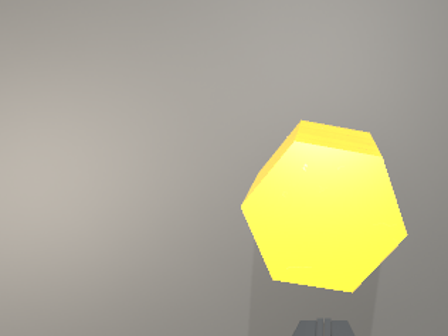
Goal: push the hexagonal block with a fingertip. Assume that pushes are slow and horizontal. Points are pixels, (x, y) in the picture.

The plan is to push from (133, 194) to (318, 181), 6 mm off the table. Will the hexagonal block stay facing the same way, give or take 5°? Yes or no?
No
